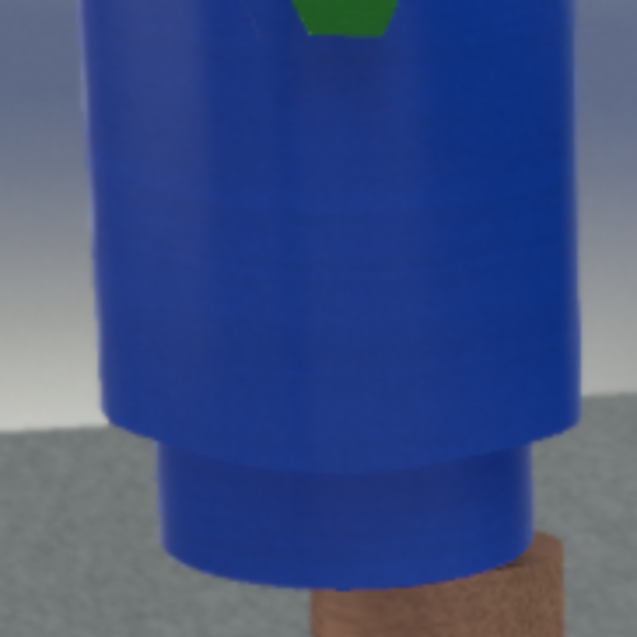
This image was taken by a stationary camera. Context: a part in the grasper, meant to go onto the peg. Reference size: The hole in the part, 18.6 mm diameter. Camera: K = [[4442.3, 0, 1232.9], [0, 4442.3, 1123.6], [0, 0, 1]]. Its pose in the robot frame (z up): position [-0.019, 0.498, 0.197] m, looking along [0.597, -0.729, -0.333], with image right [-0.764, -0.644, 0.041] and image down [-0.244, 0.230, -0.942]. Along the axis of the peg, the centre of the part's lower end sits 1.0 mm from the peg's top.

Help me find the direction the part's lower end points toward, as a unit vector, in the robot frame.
[0.04, -0.05, -1.00]
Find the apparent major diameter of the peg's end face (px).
255
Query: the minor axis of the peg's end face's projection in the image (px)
54
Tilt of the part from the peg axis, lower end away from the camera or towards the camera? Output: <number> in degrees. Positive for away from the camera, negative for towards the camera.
+4
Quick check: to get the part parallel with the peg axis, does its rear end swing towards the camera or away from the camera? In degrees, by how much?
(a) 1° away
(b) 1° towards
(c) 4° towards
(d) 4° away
d
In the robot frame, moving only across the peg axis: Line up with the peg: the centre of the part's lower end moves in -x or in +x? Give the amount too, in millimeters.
2.0 mm -x
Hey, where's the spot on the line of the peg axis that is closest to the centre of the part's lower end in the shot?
[436, 532]
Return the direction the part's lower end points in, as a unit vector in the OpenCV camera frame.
[-0.04, 0.92, 0.39]
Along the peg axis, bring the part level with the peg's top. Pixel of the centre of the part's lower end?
[348, 552]
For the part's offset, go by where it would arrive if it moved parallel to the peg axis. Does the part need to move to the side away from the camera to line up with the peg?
Yes
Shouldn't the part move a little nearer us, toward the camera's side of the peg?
No
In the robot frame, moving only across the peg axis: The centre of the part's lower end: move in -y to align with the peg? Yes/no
yes
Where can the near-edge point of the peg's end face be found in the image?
[438, 573]
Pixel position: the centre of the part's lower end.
[348, 539]
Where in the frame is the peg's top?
[436, 545]
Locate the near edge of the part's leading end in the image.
[347, 591]
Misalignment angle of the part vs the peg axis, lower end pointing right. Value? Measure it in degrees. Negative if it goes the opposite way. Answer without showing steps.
+1
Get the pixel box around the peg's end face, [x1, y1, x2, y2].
[308, 519, 563, 573]
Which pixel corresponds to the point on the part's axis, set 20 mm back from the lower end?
[338, 263]
